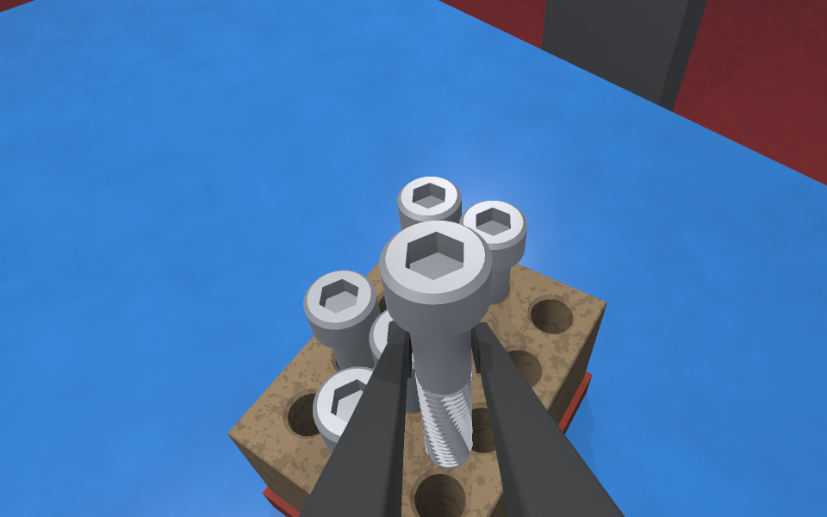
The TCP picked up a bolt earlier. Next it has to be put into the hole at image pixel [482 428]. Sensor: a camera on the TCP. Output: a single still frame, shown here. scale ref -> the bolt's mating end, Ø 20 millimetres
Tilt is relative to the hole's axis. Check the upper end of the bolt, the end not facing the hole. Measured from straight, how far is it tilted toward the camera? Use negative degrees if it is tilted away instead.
-2°
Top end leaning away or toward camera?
away
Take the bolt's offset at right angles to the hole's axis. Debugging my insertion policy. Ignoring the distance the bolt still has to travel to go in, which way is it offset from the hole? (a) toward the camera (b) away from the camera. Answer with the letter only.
a
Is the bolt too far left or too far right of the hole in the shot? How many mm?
Left, 14 mm
